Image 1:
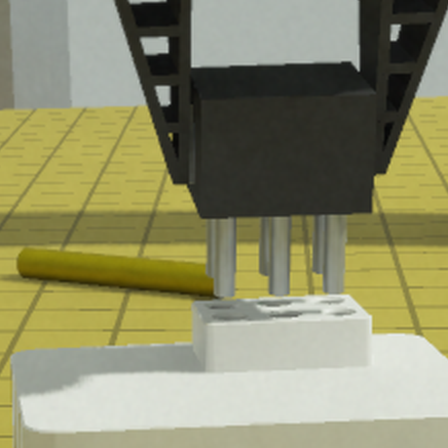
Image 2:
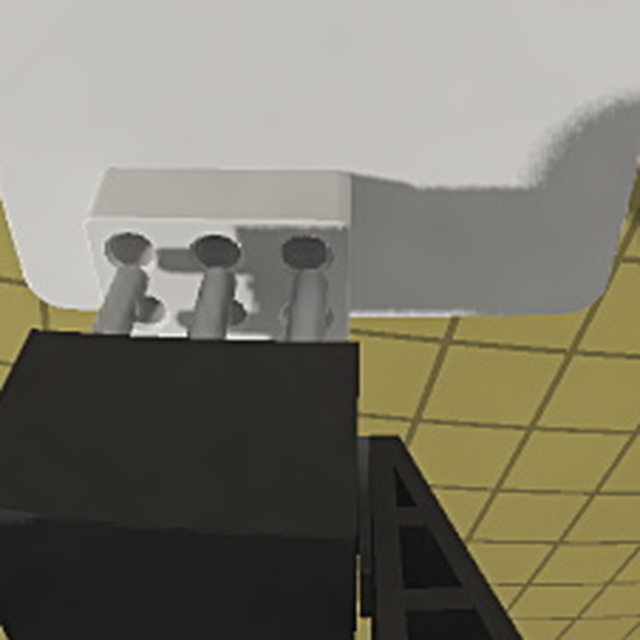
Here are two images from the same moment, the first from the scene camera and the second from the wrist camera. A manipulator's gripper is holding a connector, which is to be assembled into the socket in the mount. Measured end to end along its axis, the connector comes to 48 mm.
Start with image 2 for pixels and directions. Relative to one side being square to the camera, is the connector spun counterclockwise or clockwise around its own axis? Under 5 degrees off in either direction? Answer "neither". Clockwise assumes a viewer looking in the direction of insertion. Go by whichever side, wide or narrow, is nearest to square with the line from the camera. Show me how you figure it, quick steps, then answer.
Across its tip, its midline runs from (126,314) to (322,320)
Square to the camera, that would run from (126,294) to (320,340)
So it's rolled about 14° counterclockwise
So: counterclockwise
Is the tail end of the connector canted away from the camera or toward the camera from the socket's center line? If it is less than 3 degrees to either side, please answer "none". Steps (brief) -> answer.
Tip at (222,318)
30 mm back along its center line: (187,477)
If it were straight, that would be at (197,507)
The difference has a component of 23.8 px toward the camera
At about 4.48 px/mm, that's 23.8 / 4.48 = 5.3 mm
Its tail end leans asin(5.3 / 30) = 10° that way, so its tip points away from the camera
So: toward
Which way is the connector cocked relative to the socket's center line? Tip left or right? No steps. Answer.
right
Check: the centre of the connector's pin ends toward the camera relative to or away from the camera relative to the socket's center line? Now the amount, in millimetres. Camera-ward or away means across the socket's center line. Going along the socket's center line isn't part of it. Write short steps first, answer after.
Image 2: tip at (222,318), socket at (220,286)
Image 1: tip at (274,282), socket at (279,308)
Let g be the gap along the axis, d the offset away from image 2's camera, and s the offset to the right in image 2
s ≈ 0.9 mm
In image 2 it looks 4.2 mm out along the axis: 0.71 g + 0.7 d = 4.2
In image 1 it looks 5.9 mm out along the axis: 0.98 g + 0.21 d = 5.9
Solving: g = 6.0 mm, d = -0.1 mm
So: 0.1 mm toward
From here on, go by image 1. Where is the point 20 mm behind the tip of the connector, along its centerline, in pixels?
(275,199)
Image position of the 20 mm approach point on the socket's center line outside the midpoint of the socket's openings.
(276,221)
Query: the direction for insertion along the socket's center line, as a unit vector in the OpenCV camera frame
[0.06, 0.99, 0.12]
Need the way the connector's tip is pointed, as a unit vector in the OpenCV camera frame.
[0.05, 0.95, 0.30]
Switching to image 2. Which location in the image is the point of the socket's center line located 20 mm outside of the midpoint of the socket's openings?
(204,397)
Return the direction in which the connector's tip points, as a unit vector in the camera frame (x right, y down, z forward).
[0.02, -0.40, 0.92]
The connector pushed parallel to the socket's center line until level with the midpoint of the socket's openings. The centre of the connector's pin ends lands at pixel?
(227,286)
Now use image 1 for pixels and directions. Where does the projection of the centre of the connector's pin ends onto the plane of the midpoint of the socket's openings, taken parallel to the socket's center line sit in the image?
(274,308)
